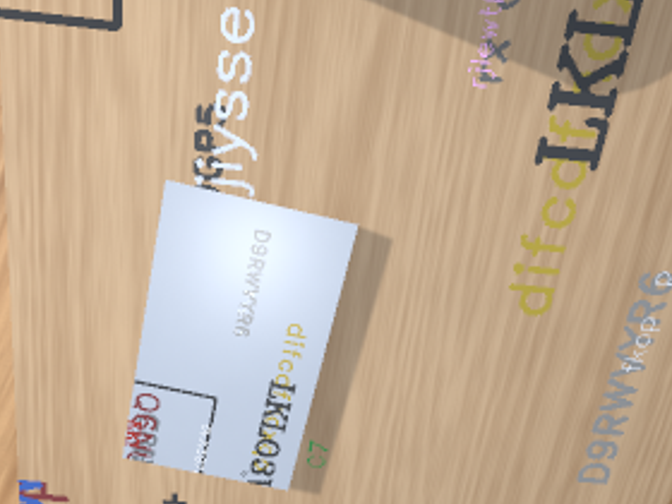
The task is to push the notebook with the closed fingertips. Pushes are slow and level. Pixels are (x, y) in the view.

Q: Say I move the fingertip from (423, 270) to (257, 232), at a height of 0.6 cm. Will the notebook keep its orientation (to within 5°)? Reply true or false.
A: false
